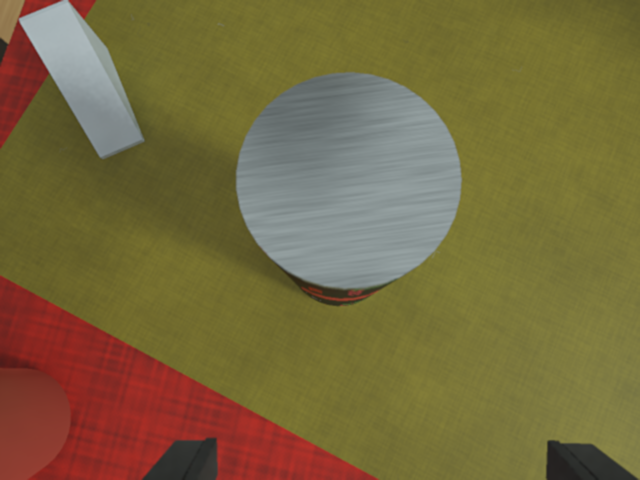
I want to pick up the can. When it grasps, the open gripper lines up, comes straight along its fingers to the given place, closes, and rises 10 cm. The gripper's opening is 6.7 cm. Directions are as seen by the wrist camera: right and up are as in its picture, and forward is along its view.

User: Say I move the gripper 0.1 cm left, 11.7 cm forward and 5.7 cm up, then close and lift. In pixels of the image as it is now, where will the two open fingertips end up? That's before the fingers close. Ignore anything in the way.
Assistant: (273, 212) and (418, 212)

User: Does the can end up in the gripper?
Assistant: Yes
